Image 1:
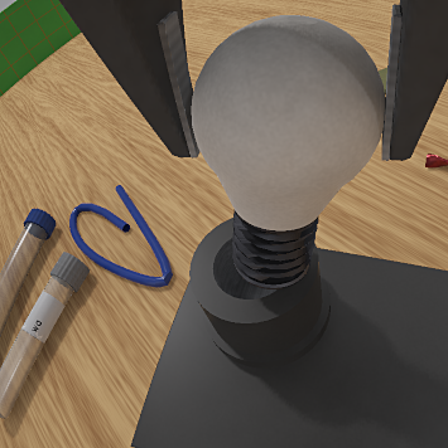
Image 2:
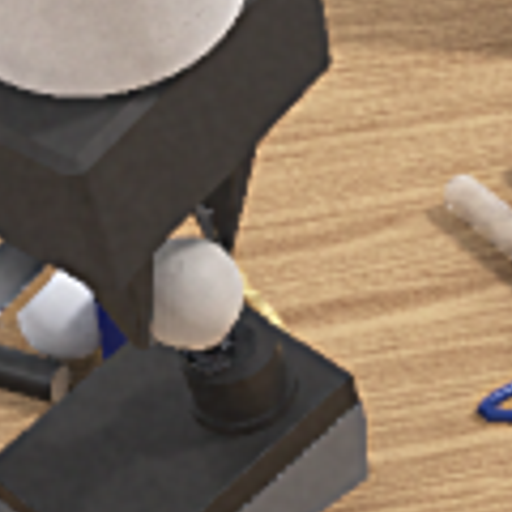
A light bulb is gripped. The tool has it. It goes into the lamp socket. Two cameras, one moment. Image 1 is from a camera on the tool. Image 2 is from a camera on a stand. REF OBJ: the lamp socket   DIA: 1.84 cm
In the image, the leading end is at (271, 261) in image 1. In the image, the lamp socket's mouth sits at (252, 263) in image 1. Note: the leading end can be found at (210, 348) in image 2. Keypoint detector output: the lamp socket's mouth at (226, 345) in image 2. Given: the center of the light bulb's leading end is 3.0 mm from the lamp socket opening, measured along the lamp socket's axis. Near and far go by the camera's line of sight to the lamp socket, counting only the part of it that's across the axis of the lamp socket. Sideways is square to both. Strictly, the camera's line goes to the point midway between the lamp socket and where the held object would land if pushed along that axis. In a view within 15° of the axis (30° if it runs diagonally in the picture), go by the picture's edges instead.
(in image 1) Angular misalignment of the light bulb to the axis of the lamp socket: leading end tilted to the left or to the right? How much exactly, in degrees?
left, 13°
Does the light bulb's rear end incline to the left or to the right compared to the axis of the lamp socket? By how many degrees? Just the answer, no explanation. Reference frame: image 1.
right, 13°
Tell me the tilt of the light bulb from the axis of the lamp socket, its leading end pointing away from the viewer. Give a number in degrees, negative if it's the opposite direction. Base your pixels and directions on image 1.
-7
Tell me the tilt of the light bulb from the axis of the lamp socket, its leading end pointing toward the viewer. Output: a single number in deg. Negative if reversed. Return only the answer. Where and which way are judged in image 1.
7
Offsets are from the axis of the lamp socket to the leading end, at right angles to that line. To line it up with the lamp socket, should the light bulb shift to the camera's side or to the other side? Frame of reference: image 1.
the other side
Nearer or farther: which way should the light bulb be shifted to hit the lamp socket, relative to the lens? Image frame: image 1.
Farther
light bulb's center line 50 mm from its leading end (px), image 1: (300, 30)
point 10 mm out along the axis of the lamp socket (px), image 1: (244, 236)
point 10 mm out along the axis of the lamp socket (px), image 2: (219, 323)
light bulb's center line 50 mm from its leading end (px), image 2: (177, 269)
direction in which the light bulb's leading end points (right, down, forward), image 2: [0.05, 0.38, 0.93]
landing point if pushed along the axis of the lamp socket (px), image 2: (213, 355)
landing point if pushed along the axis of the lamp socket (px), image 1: (273, 268)
